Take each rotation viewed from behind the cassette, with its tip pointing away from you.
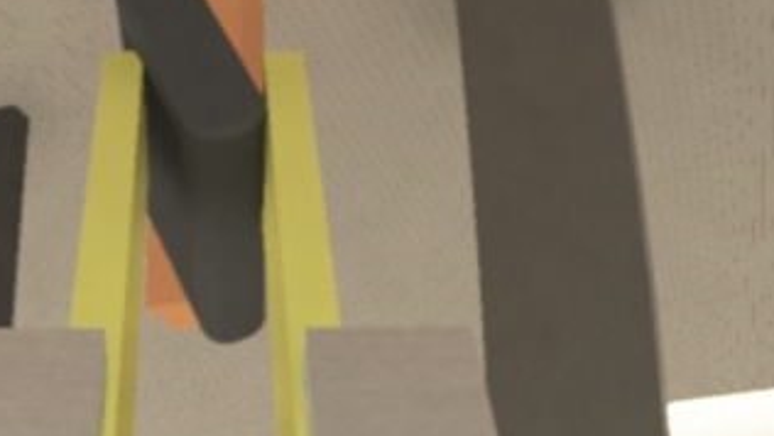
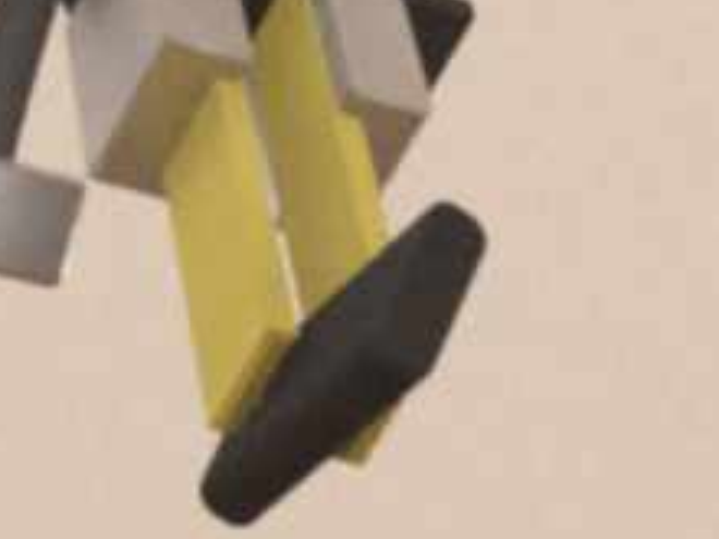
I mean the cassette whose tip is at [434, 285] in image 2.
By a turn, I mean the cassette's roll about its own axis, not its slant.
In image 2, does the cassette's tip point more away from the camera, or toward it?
Toward
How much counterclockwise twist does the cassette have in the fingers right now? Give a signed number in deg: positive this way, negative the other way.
22.2
